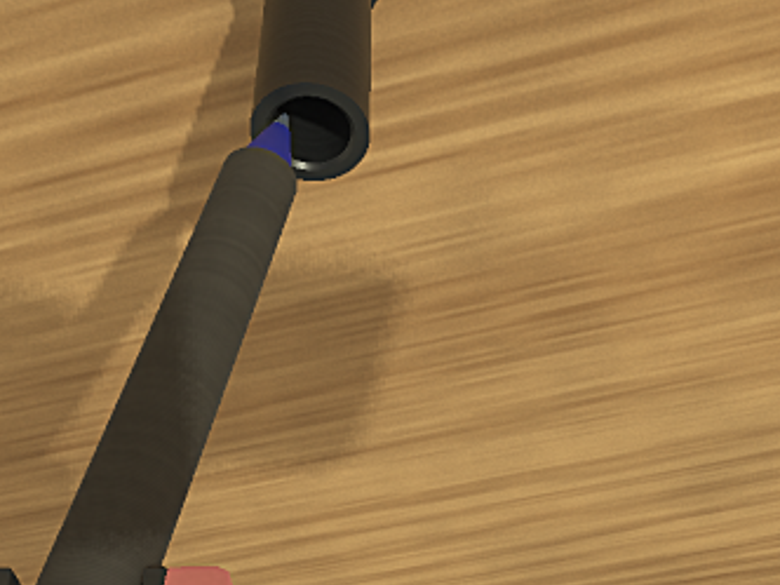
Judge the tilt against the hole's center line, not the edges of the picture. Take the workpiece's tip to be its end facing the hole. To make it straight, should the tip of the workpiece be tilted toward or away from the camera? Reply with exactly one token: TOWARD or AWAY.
TOWARD
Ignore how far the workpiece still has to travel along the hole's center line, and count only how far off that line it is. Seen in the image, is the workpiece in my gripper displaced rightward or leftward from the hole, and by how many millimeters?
Leftward, 3.8 mm
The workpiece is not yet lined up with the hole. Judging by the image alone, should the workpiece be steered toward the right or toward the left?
Toward the right
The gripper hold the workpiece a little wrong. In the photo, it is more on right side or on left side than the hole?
Left side
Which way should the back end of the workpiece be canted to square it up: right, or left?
It should be canted right.
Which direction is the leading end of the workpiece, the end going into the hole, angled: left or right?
right
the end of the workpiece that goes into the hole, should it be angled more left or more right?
left
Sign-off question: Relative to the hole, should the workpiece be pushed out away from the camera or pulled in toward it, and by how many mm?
Out away from the camera, 2.6 mm
